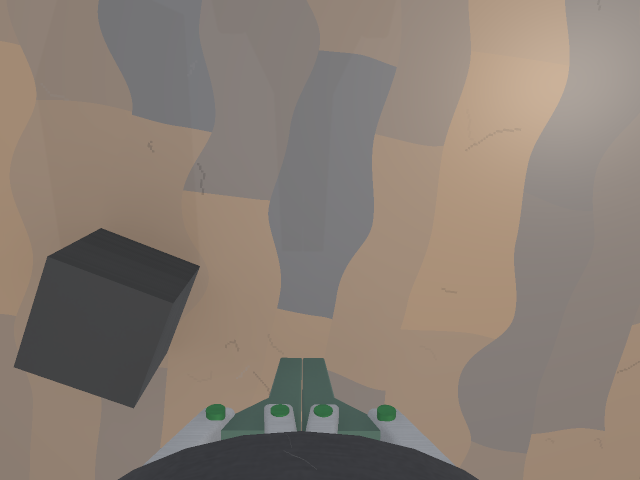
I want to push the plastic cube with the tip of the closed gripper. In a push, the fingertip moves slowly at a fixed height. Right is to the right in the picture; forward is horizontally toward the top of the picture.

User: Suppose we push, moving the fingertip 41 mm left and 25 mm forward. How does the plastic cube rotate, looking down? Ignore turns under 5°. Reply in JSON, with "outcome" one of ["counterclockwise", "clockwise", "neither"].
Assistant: {"outcome": "counterclockwise"}

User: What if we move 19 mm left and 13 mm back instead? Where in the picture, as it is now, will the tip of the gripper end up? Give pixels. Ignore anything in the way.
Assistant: [242, 424]
